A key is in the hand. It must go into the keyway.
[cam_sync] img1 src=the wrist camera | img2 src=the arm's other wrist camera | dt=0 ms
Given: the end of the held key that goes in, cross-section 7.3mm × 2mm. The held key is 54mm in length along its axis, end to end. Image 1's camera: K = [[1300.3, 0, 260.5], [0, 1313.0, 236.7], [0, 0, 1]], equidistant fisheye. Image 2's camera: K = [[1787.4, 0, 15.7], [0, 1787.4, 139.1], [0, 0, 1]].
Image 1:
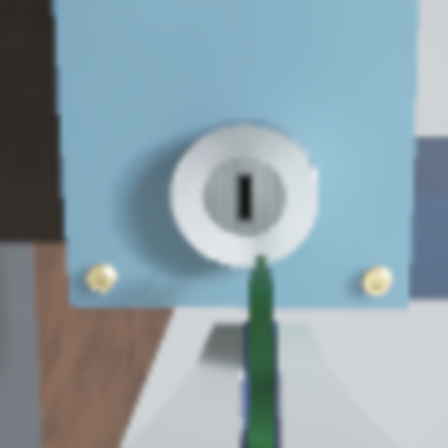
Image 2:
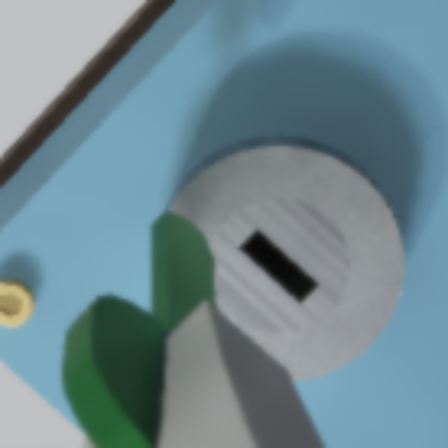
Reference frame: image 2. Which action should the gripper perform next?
Swing the key's tail end 4.1 degrees closer to the camera, pivoting on its tip. Move the key 8 mm right and 5 mm farther from the camera. Then slide it straight in.
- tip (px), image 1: [260, 260]
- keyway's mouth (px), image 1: [244, 197]
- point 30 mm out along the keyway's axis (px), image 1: [235, 270]
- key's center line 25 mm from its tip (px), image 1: [260, 316]
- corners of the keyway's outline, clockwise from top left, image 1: [236, 172], [253, 172], [253, 221], [236, 221]
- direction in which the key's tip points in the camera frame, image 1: [0.00, -0.29, 0.96]
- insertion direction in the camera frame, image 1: [0.03, -0.36, 0.93]
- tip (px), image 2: [187, 232]
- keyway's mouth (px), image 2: [278, 266]
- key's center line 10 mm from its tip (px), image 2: [189, 271]
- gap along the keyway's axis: 4 mm
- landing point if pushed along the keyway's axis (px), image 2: [188, 221]
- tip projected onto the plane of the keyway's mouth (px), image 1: [261, 251]
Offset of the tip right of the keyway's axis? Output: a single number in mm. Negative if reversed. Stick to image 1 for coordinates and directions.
+3
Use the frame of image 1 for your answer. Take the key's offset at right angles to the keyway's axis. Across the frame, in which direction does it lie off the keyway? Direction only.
right
